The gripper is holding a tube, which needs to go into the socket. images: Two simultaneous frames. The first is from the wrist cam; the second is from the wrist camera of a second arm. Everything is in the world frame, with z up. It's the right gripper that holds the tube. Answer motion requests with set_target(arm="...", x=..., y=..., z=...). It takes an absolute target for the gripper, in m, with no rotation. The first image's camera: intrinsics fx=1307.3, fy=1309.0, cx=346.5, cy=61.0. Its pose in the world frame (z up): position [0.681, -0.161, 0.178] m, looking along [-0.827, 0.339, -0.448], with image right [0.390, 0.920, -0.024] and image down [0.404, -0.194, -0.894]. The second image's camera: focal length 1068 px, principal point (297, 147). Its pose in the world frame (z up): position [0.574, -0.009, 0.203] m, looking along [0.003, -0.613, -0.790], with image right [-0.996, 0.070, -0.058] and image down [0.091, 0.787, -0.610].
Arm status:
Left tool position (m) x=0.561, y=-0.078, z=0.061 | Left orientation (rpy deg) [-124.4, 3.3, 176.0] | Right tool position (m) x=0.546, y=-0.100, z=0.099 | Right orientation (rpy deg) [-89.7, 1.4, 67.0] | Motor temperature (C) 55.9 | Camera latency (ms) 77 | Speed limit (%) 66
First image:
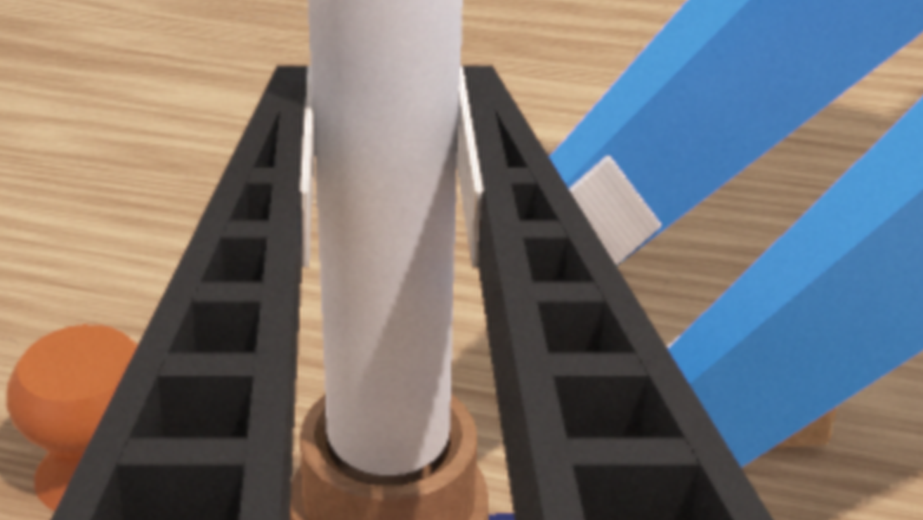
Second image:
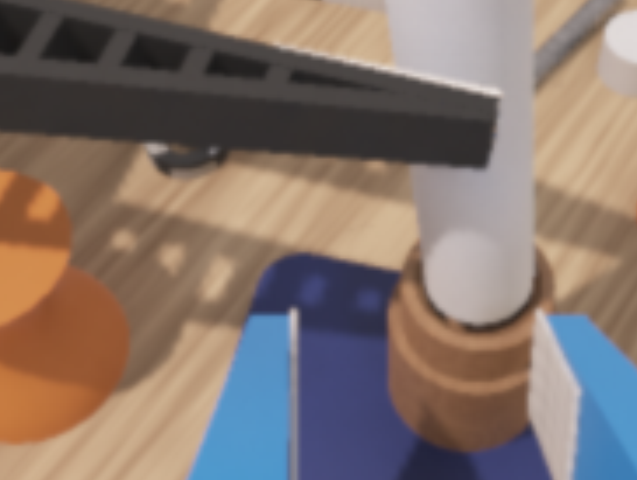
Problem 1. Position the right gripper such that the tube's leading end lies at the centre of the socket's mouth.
set_target(arm="right", x=0.546, y=-0.100, z=0.098)
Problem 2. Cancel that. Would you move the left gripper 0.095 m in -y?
set_target(arm="left", x=0.561, y=-0.173, z=0.061)
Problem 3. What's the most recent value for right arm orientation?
[-89.7, 1.4, 67.0]
